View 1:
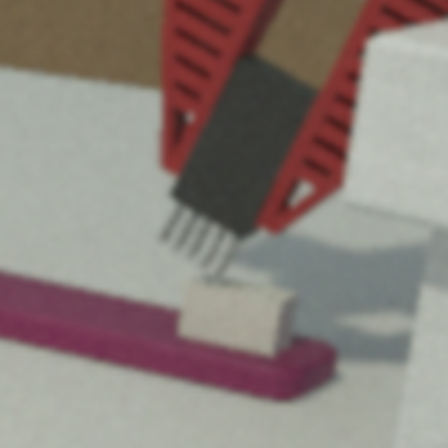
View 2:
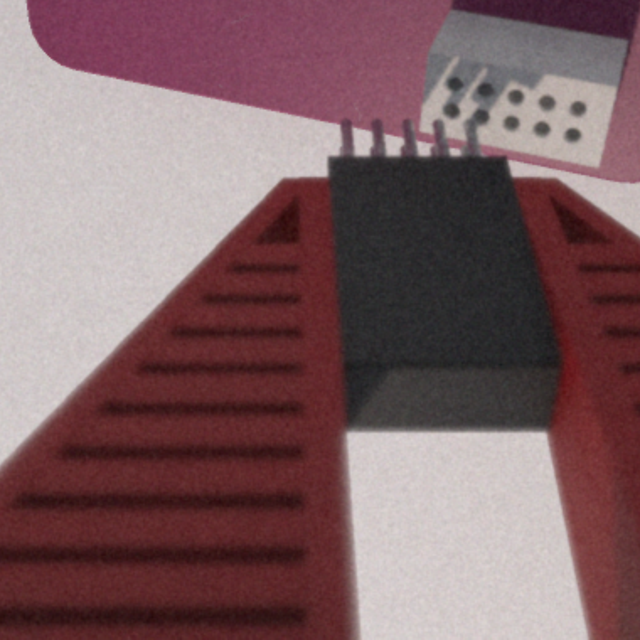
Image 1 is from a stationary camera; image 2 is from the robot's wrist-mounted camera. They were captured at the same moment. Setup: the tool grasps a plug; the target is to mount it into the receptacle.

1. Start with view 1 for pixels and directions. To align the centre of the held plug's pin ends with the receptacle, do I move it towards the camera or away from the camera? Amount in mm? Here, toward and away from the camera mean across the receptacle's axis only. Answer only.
towards, 0.5 mm

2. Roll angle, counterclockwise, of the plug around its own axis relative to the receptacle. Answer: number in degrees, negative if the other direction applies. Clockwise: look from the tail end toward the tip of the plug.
+1.4

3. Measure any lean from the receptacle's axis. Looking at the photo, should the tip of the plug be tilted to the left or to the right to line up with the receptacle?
To the right.

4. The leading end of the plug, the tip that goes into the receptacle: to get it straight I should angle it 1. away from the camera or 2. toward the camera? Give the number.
2

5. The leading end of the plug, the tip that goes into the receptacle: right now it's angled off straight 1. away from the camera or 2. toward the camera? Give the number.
1
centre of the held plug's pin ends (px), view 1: (190, 257)
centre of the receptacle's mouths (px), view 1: (242, 287)
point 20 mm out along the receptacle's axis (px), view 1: (262, 156)
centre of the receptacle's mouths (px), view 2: (513, 110)
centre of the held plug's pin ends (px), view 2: (406, 137)
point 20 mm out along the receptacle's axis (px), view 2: (460, 252)
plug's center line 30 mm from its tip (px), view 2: (446, 391)
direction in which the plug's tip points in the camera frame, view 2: [0.00, -0.60, 0.80]
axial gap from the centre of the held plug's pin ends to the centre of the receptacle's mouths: 3.5 mm
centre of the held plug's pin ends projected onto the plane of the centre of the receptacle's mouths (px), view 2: (416, 116)
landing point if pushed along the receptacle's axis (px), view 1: (187, 280)

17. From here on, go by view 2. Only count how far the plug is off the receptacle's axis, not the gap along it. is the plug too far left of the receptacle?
yes

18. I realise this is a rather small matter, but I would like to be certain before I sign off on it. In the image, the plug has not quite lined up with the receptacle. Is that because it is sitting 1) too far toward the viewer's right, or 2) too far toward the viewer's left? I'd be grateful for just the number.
2
